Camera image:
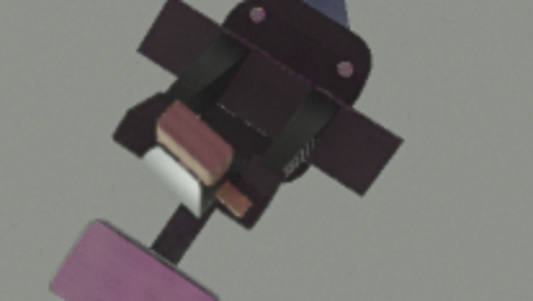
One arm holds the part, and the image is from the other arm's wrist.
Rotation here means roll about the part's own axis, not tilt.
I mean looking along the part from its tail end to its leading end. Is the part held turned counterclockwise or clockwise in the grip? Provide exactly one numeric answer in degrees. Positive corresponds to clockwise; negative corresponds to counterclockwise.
-9
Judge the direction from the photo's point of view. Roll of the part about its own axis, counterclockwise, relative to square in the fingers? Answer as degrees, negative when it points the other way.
-9
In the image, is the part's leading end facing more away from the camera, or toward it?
Toward
